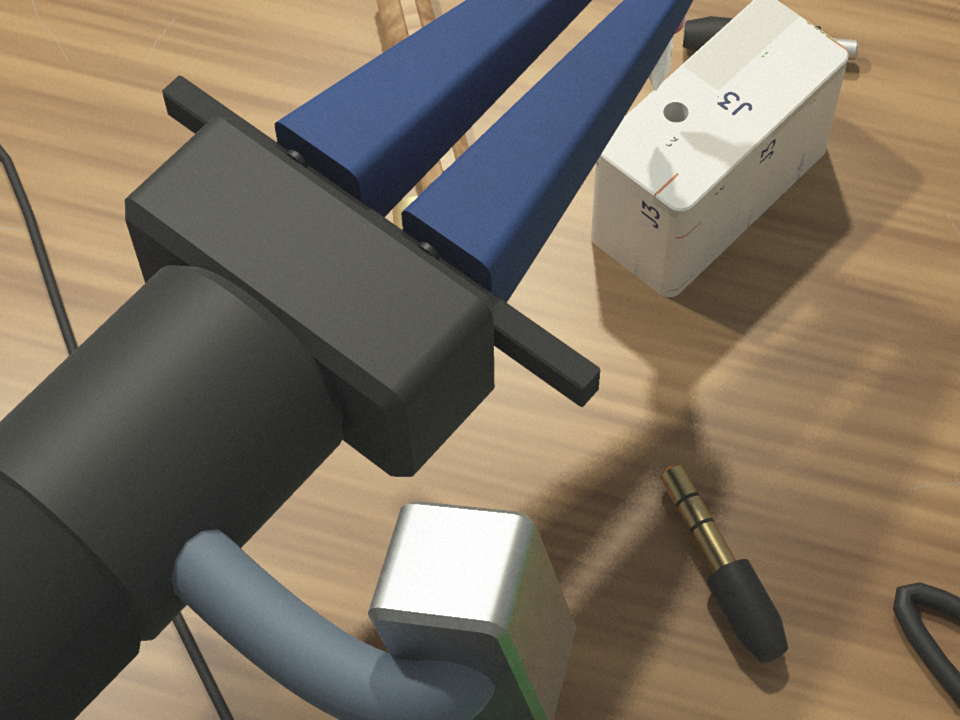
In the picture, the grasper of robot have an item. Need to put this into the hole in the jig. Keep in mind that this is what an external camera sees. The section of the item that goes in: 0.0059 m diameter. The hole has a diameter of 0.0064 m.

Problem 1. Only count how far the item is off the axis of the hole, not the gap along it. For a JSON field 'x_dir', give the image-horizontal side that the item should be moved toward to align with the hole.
right
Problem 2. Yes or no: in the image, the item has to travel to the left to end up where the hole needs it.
No
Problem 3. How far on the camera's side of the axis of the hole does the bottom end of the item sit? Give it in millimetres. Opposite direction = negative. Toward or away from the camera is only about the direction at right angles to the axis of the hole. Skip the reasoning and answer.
+3
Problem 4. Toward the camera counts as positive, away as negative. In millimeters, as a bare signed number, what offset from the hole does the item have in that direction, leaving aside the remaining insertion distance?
3
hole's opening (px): x=675, y=112
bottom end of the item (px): x=655, y=89
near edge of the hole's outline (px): x=674, y=122
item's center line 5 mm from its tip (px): x=656, y=77
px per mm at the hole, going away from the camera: 3.2
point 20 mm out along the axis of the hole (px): x=681, y=62
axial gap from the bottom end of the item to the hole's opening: 13 mm
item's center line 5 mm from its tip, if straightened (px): x=656, y=76
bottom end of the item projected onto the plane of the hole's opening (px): x=652, y=120
